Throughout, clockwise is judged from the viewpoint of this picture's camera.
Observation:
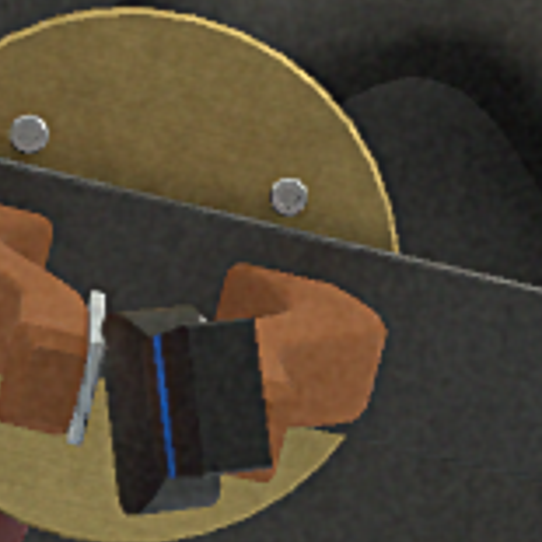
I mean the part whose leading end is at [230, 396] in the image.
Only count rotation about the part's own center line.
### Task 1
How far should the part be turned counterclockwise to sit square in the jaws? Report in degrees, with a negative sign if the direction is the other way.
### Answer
-20
